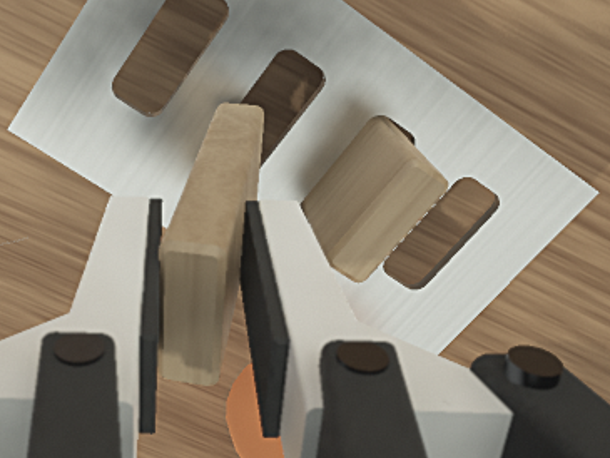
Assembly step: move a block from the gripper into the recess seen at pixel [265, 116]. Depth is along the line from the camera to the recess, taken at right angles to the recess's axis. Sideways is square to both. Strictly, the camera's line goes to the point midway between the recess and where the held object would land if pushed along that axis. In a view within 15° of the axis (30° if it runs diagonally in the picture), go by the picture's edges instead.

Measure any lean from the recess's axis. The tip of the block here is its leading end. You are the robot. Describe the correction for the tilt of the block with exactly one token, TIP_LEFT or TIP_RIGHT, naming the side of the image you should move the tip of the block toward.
TIP_LEFT

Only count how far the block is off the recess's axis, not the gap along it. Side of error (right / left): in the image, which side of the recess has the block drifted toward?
Left

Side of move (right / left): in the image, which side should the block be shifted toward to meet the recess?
Right

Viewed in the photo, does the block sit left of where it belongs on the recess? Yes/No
Yes

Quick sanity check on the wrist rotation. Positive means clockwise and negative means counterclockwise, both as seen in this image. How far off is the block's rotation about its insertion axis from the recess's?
-33°

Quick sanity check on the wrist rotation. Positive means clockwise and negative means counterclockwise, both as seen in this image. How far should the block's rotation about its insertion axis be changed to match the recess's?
33°

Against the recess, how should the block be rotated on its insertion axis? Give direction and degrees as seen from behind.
Clockwise 33°

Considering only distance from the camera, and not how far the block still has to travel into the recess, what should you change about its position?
Move it closer to the camera

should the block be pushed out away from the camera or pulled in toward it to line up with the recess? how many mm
pulled in toward the camera, 5.1 mm
